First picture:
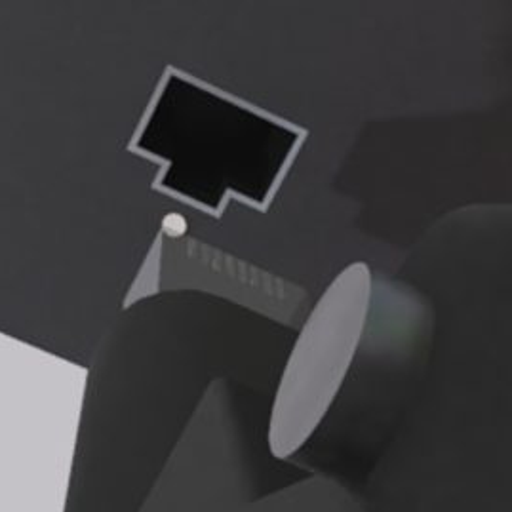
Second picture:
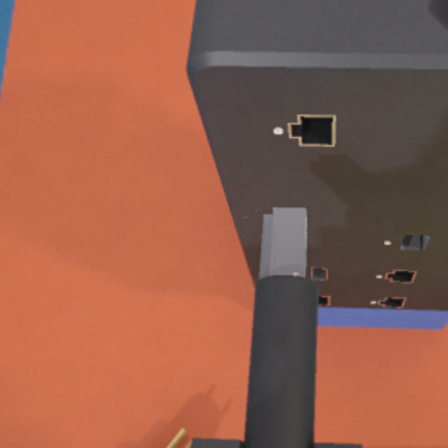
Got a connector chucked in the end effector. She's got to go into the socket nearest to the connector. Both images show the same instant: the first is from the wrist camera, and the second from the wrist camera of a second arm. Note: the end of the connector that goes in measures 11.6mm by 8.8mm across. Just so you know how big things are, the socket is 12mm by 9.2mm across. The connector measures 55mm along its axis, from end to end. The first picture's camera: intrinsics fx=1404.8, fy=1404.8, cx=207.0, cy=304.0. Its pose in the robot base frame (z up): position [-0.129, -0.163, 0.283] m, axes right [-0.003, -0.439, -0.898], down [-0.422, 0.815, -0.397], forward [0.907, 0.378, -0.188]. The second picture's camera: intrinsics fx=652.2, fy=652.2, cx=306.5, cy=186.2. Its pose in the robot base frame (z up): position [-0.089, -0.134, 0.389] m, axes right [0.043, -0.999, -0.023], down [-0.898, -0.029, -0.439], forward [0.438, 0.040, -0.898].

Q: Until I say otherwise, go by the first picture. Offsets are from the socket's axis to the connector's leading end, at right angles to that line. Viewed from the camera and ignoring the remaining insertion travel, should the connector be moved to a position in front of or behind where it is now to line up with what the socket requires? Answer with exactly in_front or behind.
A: in_front
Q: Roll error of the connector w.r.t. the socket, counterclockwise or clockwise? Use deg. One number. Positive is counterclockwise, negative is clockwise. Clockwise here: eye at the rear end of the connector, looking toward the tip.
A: 0
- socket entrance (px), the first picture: (217, 140)
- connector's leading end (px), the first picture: (215, 293)
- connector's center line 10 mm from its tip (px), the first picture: (216, 354)
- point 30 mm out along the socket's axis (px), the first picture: (223, 282)
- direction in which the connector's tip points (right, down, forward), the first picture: [0.00, -0.41, 0.91]
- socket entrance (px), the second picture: (316, 131)
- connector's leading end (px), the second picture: (291, 218)
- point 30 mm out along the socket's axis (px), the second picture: (312, 260)
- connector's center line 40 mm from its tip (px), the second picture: (280, 420)
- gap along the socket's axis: 20.2 mm
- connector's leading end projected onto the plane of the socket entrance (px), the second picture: (295, 135)
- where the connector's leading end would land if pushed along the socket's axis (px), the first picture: (212, 197)
